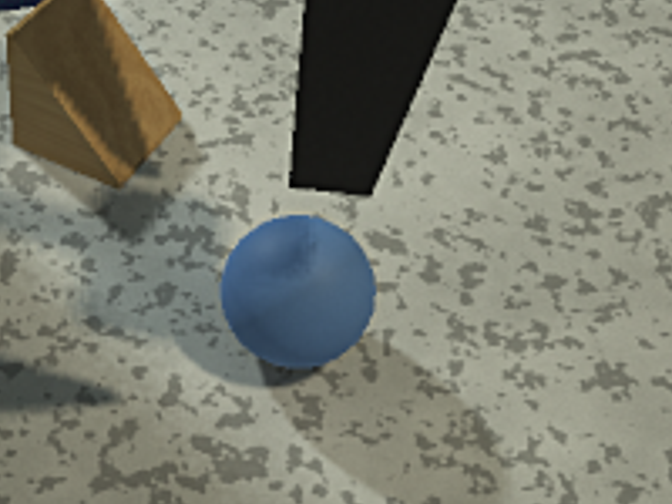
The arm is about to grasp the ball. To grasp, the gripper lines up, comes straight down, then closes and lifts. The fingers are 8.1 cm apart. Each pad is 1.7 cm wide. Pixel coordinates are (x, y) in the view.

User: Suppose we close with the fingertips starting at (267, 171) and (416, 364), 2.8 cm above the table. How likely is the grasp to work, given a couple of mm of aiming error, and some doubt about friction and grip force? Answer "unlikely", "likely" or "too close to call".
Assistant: too close to call
